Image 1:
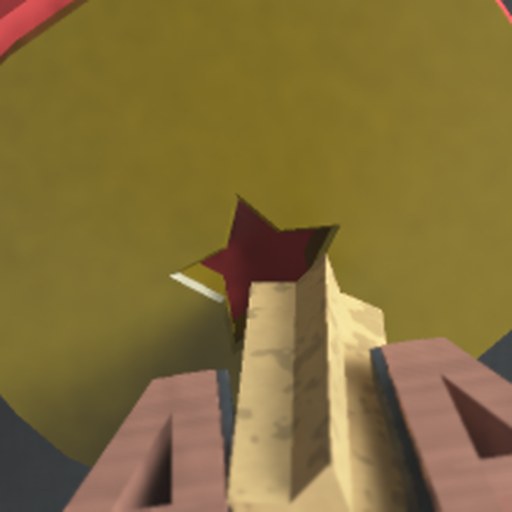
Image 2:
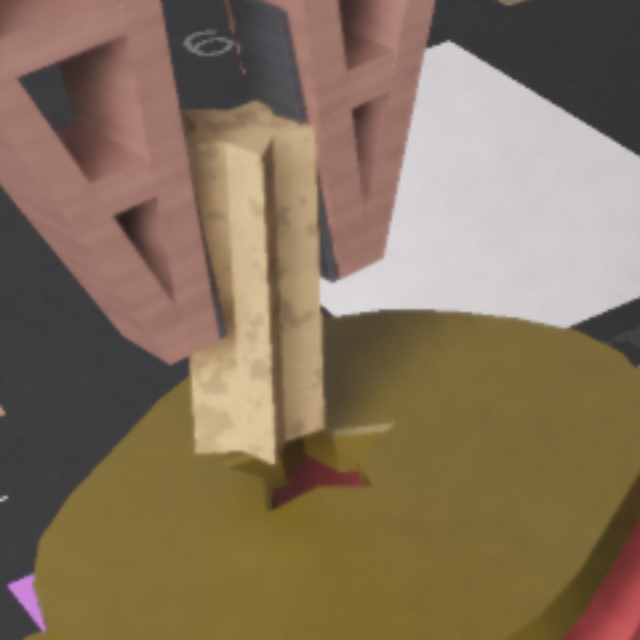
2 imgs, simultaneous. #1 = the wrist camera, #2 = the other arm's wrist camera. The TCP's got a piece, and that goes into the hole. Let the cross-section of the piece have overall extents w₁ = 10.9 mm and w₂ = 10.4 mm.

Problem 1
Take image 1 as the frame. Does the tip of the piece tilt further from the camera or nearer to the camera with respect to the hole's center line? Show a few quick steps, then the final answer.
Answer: If it were straight, the piece would be seen about 32° from end-on
It's seen about 28° from end-on
Its rear end leans 32 - 28 = 4° nearer to the camera, so its tip points further from the camera
So: further
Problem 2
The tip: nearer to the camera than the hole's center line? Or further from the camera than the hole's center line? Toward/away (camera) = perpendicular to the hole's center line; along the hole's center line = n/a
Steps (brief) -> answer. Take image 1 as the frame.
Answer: Image 1: tip at [312, 315], hole at [263, 275]
Image 2: tip at [254, 430], hole at [311, 458]
Let g be the gap along the axis, d the offset away from image 1's camera, and s the offset to the right in image 1
s ≈ 3.3 mm
In image 1 it looks 3.8 mm out along the axis: 0.49 g + 0.87 d - 0.03 s = 3.8
In image 2 it looks 3.2 mm out along the axis: 0.84 g + 0.46 d - 0.3 s = 3.2
Solving: g = 3.7 mm, d = 2.4 mm
So: further
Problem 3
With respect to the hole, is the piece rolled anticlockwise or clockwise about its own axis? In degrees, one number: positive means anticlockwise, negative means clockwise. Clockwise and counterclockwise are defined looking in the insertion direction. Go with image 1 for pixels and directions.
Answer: -27
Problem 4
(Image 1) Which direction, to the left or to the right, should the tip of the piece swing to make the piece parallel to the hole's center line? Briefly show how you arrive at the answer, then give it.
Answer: Tip at [312, 315]
20 mm back along its center line: [312, 464]
If it were straight, that would be at [351, 478]
The difference has a component of 35.2 px to the left
At about 15.19 px/mm, that's 35.2 / 15.19 = 2.3 mm
Its rear end leans asin(2.3 / 20) = 7° that way, so its tip points to the right
So: left
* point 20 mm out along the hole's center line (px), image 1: [288, 421]
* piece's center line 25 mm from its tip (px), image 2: [241, 161]
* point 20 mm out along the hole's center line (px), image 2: [269, 254]
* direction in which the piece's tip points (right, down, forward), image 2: [-0.07, 0.86, 0.51]
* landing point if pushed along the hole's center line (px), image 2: [262, 467]
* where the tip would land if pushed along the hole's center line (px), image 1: [306, 292]
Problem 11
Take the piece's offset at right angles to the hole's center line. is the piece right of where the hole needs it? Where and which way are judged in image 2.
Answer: no
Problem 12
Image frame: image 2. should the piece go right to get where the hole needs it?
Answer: yes
